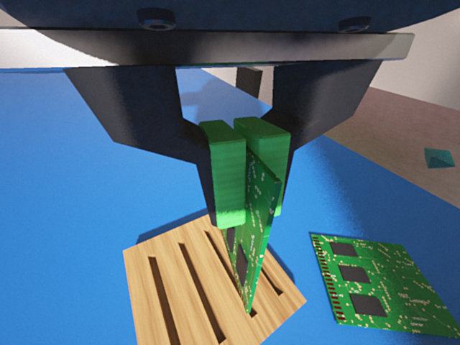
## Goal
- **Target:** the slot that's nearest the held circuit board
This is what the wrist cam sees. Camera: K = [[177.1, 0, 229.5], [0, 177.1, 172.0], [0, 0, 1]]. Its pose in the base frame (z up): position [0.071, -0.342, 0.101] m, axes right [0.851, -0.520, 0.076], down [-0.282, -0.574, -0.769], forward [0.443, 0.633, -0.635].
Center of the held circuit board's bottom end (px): (230, 259)
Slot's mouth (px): (226, 265)
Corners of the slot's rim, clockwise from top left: (203, 230), (208, 227), (257, 313), (251, 318)
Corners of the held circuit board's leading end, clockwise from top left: (218, 225), (221, 224), (249, 311), (245, 313)
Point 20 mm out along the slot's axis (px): (229, 244)
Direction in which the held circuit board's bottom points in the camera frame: [-0.06, 0.86, 0.51]
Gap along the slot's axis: 6 mm
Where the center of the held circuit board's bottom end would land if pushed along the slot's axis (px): (229, 264)
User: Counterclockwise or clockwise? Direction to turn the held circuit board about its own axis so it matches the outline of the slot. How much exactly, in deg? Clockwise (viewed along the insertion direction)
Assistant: Counterclockwise, 15.7 degrees
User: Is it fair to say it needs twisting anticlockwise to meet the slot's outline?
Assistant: Yes
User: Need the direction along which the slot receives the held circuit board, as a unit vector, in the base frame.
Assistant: [0.00, 0.00, -1.00]
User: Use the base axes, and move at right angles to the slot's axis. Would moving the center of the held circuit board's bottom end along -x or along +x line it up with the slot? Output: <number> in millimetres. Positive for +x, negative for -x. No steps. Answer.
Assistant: -2
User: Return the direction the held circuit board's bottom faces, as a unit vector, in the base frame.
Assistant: [-0.07, -0.14, -0.99]
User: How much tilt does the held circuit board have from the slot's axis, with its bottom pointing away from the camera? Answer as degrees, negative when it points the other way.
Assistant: -8.9
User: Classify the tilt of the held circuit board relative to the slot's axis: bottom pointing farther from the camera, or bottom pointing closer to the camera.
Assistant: Closer
